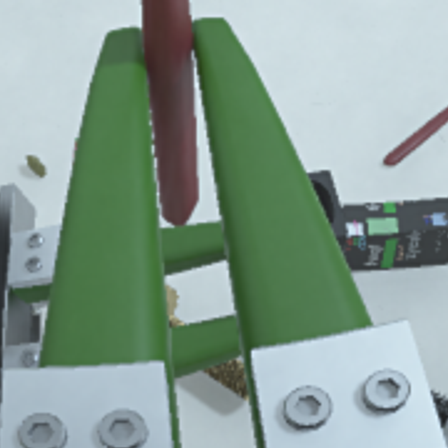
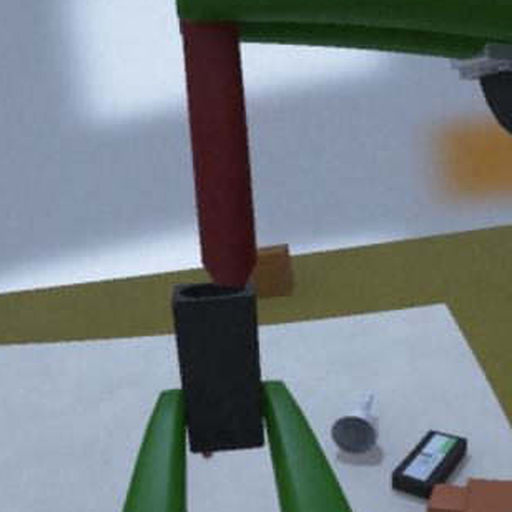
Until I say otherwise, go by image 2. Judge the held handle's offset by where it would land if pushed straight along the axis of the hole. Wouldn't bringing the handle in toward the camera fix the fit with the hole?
No

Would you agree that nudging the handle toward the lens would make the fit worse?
Yes

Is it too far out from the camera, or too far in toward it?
Too far in toward the camera, 27.7 mm.

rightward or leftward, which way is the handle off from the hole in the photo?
rightward

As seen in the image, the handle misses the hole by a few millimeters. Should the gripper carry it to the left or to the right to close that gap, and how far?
To the left, 3.8 mm

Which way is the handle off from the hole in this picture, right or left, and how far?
Right, 3.8 mm
